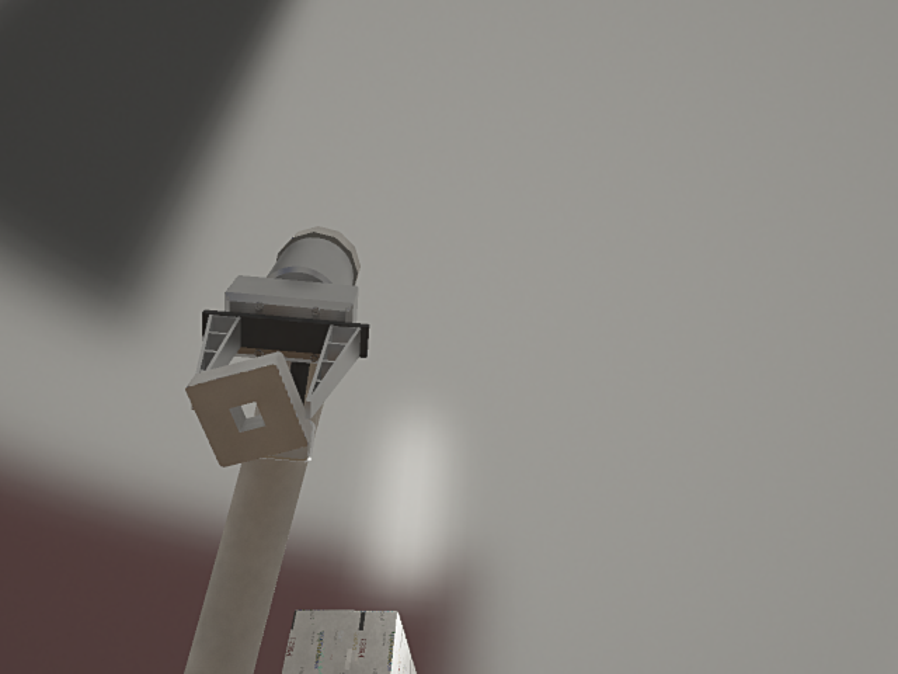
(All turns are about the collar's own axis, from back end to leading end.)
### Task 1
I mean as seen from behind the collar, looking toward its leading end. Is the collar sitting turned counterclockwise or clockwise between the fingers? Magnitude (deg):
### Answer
21.3° clockwise
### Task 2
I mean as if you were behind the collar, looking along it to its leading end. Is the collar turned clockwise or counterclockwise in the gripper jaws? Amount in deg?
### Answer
21.3° clockwise
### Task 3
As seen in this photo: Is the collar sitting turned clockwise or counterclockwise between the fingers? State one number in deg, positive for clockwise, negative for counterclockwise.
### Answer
-21.3
